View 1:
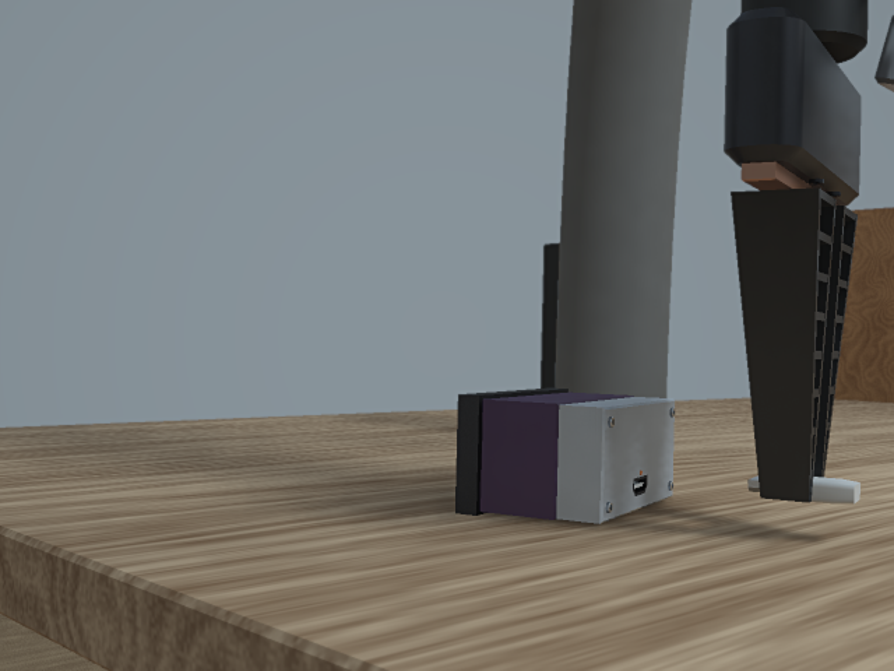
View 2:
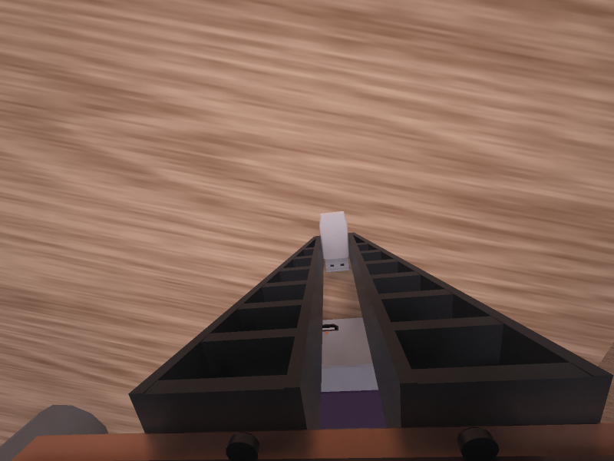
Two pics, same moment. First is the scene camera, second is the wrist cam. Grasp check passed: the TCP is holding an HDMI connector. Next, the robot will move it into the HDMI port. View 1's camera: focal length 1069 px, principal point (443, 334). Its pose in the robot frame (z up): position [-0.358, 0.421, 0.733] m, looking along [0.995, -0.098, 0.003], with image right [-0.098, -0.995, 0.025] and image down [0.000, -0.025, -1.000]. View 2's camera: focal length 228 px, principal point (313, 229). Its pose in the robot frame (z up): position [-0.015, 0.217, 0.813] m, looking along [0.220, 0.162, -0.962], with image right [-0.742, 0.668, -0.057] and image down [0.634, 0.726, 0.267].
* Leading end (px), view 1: (752, 483)
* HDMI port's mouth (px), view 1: (640, 485)
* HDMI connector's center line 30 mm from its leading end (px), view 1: (838, 491)
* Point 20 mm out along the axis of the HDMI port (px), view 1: (689, 490)
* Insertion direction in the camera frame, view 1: [-0.87, -0.02, 0.49]
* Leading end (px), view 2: (337, 269)
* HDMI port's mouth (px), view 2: (326, 327)
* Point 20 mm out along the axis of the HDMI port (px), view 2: (323, 303)
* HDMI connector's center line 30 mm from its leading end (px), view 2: (333, 223)
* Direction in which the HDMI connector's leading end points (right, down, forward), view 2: [0.12, 0.96, 0.26]
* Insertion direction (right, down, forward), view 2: [0.12, 0.96, 0.26]
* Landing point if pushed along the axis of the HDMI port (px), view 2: (343, 332)
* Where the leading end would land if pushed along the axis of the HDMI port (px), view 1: (630, 473)
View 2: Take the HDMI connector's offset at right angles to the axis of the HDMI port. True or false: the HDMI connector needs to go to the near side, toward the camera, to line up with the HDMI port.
False
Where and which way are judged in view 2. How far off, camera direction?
6.7 mm too close to the camera.
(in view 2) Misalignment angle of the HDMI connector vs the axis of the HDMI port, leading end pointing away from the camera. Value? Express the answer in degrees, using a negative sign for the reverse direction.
0
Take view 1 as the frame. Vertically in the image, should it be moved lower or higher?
Lower
